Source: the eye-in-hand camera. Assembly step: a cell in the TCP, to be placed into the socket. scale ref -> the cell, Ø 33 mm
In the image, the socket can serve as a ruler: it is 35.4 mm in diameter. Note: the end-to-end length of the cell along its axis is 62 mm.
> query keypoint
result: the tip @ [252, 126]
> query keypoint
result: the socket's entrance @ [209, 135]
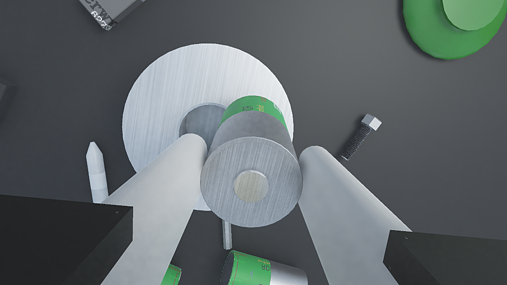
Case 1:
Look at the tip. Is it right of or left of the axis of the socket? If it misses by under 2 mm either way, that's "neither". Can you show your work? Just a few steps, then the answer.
Tip at [252, 126], socket at [209, 135]
Gap along the axis ≈ 20.1 mm
Pushed straight in, it lands at [248, 121]
Its miss has a component of 39.3 px right
Scale that way ≈ 1.72 px/mm
Offset = 39.3 / 1.72 = 22.8 mm
=> Right

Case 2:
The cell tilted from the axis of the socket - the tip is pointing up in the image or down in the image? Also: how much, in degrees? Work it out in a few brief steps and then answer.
Tip at [252, 126]
50 mm back along its center line: [251, 170]
If it were straight, that would be at [270, 148]
The difference has a component of 22.2 px down in the image
At about 2.75 px/mm, that's 22.2 / 2.75 = 8.1 mm
Its tail end leans asin(8.1 / 50) = 9° that way, so its tip points up in the image
=> Up, 9 degrees

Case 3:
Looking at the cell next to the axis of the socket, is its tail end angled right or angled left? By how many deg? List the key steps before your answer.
Tip at [252, 126]
50 mm back along its center line: [251, 170]
If it were straight, that would be at [270, 148]
The difference has a component of 17.8 px left
At about 2.82 px/mm, that's 17.8 / 2.82 = 6.3 mm
Its tail end leans asin(6.3 / 50) = 7° that way, so its tip points right
=> Left, 7 degrees

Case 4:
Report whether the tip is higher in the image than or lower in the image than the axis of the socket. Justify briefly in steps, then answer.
Tip at [252, 126], socket at [209, 135]
Gap along the axis ≈ 20.1 mm
Pushed straight in, it lands at [248, 121]
Its miss has a component of 13.1 px up in the image
Scale that way ≈ 1.7 px/mm
Offset = 13.1 / 1.7 = 7.7 mm
=> Higher
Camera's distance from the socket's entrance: 17.0 cm
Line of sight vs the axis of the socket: 10 degrees
